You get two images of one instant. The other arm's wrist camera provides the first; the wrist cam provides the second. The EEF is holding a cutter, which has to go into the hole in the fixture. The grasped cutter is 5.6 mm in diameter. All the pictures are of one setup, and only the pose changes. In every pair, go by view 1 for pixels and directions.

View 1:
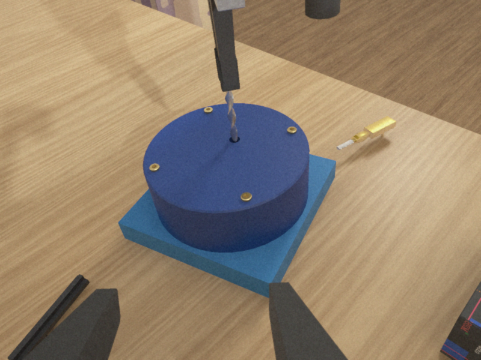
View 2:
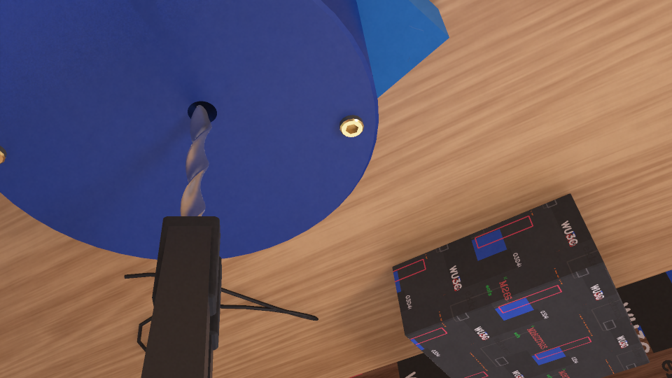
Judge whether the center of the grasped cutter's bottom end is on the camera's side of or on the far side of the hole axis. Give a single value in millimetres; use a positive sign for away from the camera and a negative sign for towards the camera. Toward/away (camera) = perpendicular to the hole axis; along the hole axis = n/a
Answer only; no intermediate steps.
0
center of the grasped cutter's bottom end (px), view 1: [234, 139]
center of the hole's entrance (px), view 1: [234, 139]

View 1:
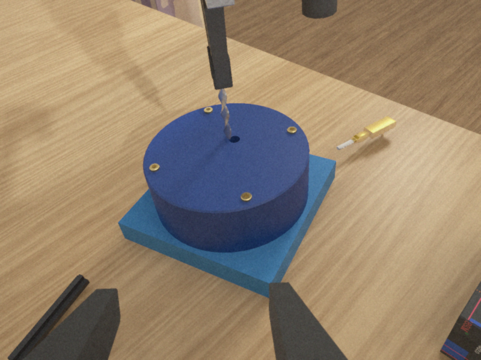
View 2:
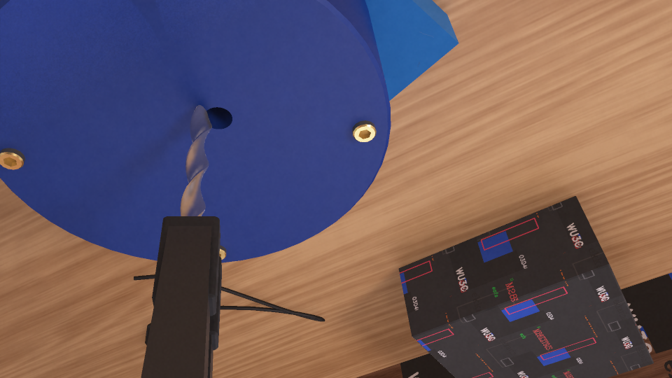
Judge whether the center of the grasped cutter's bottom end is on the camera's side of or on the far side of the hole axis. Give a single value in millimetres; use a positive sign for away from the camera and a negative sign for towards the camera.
2
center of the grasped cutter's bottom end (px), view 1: [228, 137]
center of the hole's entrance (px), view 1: [234, 139]
